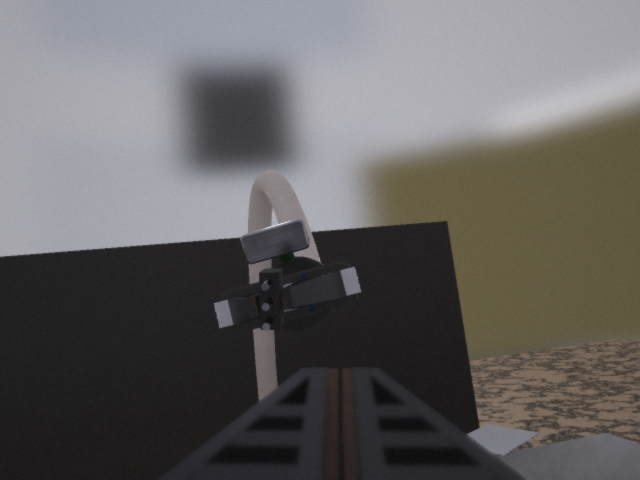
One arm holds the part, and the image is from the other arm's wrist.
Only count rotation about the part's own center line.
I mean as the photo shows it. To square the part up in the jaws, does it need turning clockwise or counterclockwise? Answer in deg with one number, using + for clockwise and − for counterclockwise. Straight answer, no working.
-13.8
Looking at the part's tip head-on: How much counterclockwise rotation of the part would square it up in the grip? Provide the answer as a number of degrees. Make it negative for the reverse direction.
13.8
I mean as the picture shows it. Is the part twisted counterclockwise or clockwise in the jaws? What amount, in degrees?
Clockwise, 13.8°
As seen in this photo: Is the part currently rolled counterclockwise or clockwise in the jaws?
Clockwise
